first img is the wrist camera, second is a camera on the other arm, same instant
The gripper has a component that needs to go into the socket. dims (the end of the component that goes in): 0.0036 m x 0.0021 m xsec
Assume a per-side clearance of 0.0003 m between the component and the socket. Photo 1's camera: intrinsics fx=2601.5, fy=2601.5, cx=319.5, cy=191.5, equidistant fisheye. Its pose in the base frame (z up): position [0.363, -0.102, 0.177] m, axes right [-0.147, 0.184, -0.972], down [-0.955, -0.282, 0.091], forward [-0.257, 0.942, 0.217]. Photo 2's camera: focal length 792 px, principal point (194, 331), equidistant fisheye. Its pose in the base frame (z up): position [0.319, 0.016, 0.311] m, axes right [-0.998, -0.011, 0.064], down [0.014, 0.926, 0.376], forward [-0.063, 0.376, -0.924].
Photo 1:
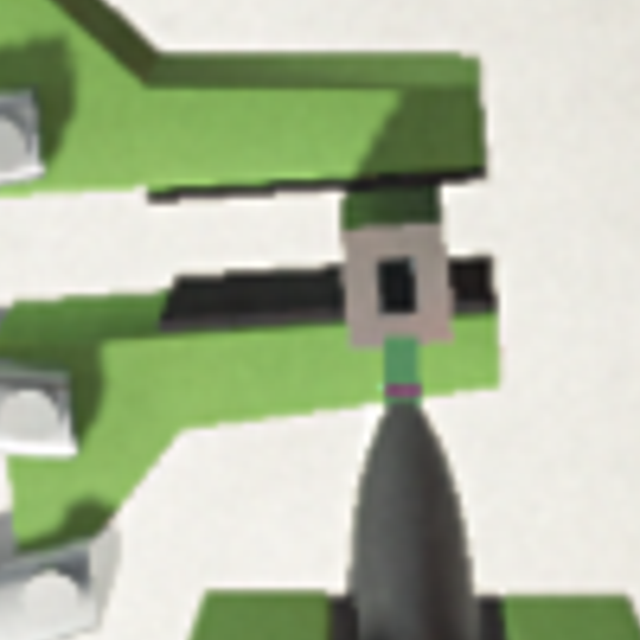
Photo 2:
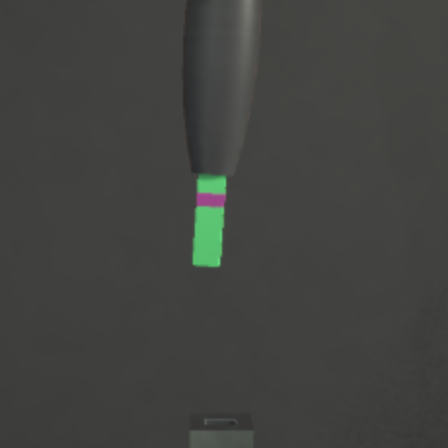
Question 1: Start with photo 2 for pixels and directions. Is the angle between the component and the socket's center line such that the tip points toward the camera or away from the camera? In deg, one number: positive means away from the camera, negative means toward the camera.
0

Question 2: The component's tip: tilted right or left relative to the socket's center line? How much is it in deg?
left, 4 degrees

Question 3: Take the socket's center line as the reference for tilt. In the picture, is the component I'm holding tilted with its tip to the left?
Yes

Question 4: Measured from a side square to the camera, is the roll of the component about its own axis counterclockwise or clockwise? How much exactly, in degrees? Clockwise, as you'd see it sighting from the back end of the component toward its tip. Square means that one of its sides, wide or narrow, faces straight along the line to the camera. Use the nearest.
Can't tell exactly from this view: somewhere between 19 degrees clockwise and 15 degrees counterclockwise. A closer look or another angle would help.

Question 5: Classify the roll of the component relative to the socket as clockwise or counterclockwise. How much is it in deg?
Can't tell exactly from this view: somewhere between 19 degrees clockwise and 11 degrees counterclockwise. I'd look again from closer, or from another side.
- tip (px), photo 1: (399, 360)
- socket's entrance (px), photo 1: (396, 286)
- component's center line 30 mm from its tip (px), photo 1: (410, 584)
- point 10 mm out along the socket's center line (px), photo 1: (398, 331)
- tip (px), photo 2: (206, 265)
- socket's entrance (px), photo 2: (220, 421)
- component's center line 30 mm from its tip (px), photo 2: (221, 45)
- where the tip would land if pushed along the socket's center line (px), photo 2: (205, 421)
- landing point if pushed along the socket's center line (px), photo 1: (396, 257)
